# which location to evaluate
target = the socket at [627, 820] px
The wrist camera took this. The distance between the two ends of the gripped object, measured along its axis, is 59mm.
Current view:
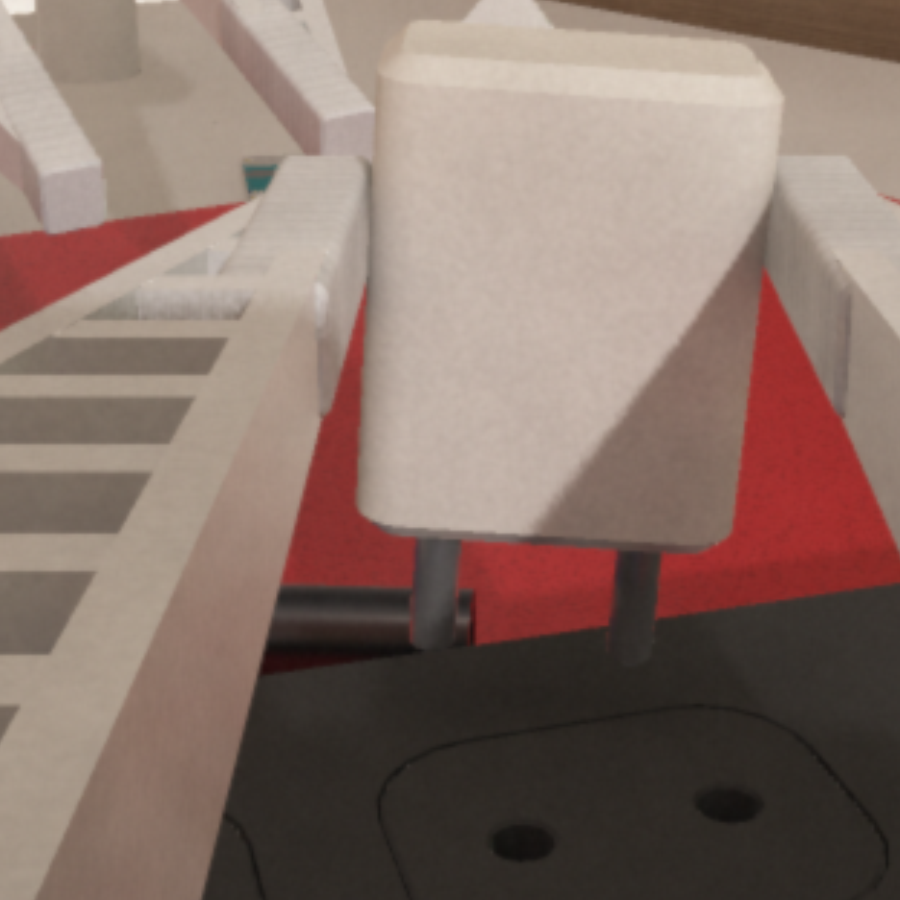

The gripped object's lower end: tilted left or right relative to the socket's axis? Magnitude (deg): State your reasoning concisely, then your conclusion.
Lower end at [530, 649]
50 mm back along its center line: [572, 150]
If it were straight, that would be at [531, 141]
The difference has a component of 40.9 px right
At about 11.32 px/mm, that's 40.9 / 11.32 = 3.6 mm
Its tail end leans asin(3.6 / 50) = 4° that way, so its lower end points left
Final answer: 4° left
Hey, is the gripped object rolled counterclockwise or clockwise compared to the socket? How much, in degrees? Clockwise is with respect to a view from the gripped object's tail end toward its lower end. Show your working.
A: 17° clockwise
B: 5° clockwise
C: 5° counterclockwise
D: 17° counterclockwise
Across its lower end, its midline runs from [410, 641] to [650, 656]
Matched to the socket, that would run from [413, 660] to [642, 638]
So it's rolled about 17° clockwise
Final answer: A
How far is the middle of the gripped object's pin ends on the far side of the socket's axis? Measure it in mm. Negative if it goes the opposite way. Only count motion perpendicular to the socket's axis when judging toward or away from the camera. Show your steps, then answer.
Lower end at [530, 649], socket at [627, 820]
Gap along the axis ≈ 5.9 mm
Pushed straight in, it lands at [530, 704]
Its miss has a component of 113.7 px away from the camera
Scale that way ≈ 6.02 px/mm
Offset = 113.7 / 6.02 = 18.9 mm
Final answer: 18.9
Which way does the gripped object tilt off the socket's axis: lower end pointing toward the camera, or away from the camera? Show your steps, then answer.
If it were straight, the gripped object would be seen about 61° from end-on
It's seen about 59° from end-on
Its tail end leans 61 - 59 = 2° toward the camera, so its lower end points away from the camera
Final answer: Away
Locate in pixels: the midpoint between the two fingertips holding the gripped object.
[565, 208]
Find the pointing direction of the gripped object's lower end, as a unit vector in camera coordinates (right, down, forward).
[-0.07, 0.95, 0.31]
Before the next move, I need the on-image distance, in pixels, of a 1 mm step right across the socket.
11.6
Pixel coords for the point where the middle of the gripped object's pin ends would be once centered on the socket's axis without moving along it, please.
[628, 760]
